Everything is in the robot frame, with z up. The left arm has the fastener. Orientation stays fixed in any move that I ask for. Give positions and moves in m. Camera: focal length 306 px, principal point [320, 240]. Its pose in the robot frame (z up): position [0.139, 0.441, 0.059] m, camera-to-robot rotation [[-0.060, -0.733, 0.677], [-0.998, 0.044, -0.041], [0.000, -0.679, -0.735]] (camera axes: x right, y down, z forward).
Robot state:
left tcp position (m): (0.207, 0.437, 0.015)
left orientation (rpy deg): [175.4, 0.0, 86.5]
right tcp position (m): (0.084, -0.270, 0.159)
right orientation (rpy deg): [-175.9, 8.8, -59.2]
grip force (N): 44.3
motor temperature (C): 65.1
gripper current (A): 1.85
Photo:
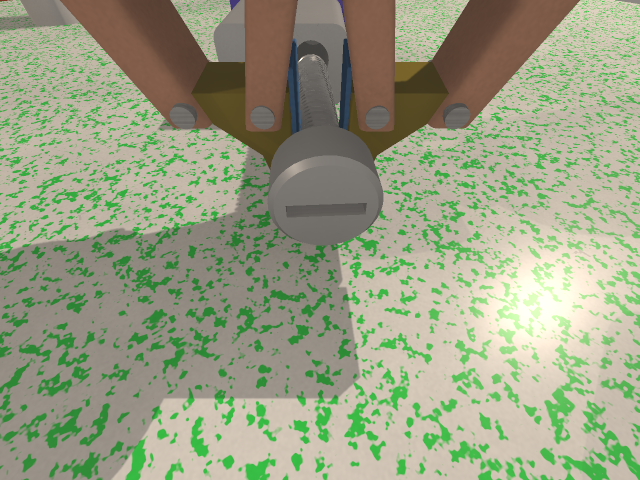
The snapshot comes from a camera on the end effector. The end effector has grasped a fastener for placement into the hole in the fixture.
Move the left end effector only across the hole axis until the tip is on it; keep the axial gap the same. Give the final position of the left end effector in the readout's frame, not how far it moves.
(0.207, 0.437, 0.016)
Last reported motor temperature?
65.1 C
